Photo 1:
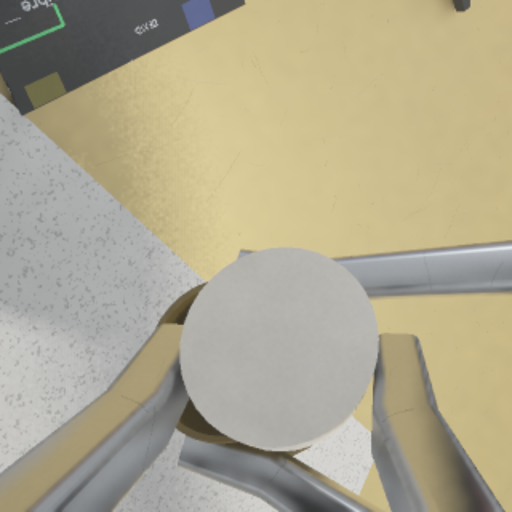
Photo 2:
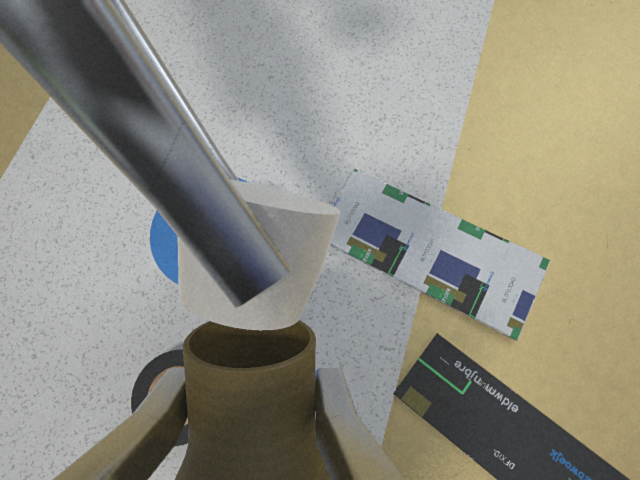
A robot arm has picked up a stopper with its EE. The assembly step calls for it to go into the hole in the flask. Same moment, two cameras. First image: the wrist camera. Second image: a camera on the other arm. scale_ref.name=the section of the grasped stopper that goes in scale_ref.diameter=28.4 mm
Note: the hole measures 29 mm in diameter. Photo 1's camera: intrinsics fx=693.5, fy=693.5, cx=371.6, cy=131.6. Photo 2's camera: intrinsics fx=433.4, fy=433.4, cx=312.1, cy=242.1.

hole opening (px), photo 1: (225, 357)
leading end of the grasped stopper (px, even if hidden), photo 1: (291, 373)
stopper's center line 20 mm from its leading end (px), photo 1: (281, 344)
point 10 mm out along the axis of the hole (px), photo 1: (214, 357)
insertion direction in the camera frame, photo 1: [0.00, 0.32, 0.95]
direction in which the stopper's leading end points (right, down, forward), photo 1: [-0.02, 0.52, 0.85]
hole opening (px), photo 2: (250, 337)
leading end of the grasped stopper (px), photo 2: (241, 302)
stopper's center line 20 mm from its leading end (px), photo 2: (261, 206)
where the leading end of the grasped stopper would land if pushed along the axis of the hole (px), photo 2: (243, 370)
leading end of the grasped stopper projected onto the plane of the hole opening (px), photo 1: (299, 372)

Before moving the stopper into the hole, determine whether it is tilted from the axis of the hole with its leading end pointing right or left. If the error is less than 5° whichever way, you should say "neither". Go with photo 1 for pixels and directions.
neither

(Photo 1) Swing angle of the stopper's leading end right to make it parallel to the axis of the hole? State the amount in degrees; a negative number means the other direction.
1

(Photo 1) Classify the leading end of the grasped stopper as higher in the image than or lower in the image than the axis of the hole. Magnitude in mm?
lower, 2.9 mm

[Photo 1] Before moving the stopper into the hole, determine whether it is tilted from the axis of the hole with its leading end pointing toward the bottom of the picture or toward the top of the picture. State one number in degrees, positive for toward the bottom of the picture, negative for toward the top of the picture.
13

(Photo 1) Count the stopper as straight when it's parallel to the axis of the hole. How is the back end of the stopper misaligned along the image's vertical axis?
Tilted up

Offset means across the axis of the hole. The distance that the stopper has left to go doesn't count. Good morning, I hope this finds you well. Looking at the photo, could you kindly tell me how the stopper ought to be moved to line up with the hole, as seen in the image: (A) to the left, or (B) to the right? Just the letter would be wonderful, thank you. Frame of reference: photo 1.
A

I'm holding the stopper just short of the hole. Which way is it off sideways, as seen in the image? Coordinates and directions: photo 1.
Right.

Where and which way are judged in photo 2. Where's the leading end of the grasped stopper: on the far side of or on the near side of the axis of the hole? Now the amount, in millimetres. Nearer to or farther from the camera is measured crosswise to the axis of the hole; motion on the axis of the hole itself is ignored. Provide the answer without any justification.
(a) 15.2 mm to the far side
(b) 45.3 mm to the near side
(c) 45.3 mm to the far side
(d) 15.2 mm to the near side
d
